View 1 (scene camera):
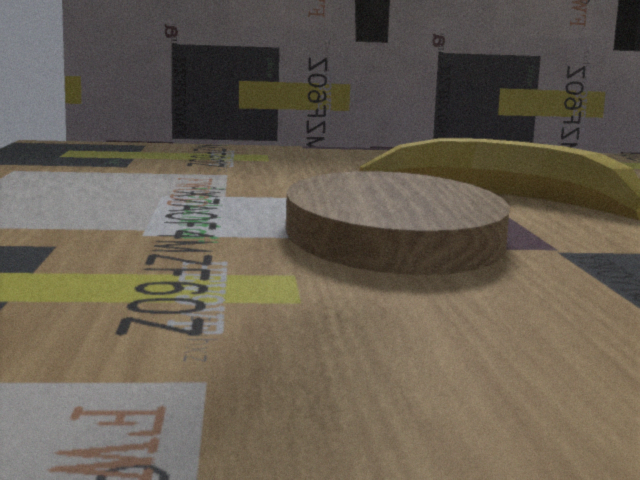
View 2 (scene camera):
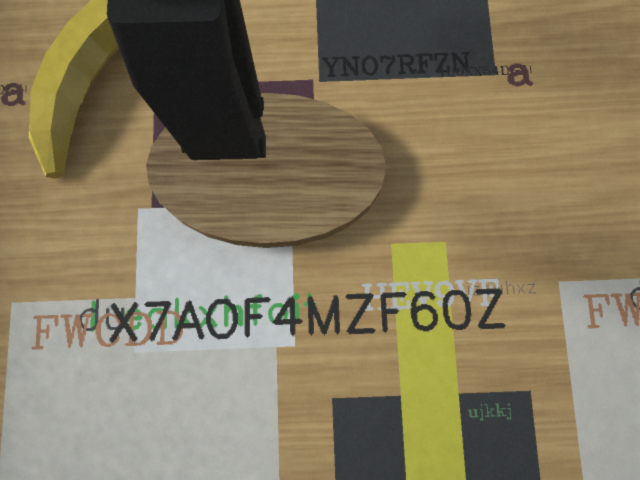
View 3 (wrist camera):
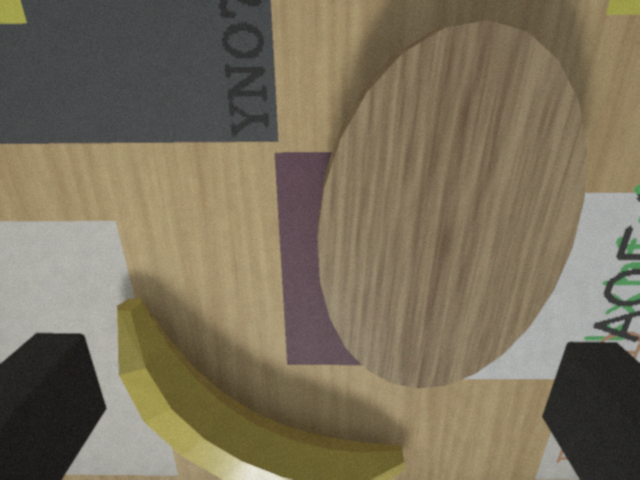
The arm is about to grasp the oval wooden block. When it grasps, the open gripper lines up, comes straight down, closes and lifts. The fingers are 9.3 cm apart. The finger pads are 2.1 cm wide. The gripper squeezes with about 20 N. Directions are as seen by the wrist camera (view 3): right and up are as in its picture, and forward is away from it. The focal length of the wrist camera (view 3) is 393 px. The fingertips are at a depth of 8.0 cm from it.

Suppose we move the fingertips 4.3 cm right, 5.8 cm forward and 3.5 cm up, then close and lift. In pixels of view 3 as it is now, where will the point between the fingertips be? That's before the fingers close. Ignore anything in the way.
[442, 220]

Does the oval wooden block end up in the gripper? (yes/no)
yes

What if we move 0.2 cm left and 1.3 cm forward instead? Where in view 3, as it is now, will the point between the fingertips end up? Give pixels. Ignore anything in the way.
[316, 358]

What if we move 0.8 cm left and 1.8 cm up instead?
[285, 290]
